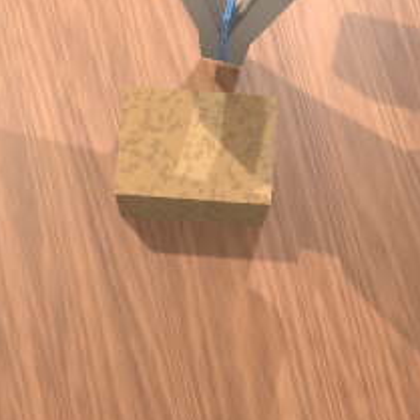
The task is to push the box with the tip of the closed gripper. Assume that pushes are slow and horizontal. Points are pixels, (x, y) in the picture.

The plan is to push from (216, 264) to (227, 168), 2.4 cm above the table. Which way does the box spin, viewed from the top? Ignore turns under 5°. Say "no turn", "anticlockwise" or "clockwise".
anticlockwise

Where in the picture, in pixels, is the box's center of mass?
(196, 158)

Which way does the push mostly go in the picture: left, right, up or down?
up
